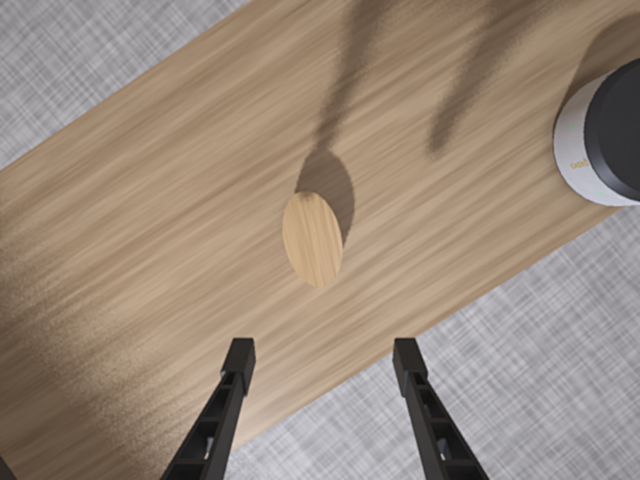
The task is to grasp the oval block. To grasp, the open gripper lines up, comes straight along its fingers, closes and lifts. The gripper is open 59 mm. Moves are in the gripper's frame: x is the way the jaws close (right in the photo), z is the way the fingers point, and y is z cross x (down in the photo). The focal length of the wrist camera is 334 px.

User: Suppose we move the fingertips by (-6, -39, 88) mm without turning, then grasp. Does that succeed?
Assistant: Yes.

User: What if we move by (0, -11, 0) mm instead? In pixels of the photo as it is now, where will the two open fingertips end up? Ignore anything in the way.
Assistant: (253, 328) and (394, 328)

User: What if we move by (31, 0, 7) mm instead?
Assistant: (326, 338) and (458, 338)

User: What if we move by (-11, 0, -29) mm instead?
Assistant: (207, 406) and (376, 407)

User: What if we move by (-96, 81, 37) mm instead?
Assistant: (124, 410) and (217, 410)

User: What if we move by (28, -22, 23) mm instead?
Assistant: (321, 278) and (448, 278)

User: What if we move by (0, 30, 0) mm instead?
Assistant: (260, 401) and (387, 401)

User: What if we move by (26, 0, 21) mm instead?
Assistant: (315, 319) and (437, 319)

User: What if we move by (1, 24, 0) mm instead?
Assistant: (262, 391) and (391, 391)
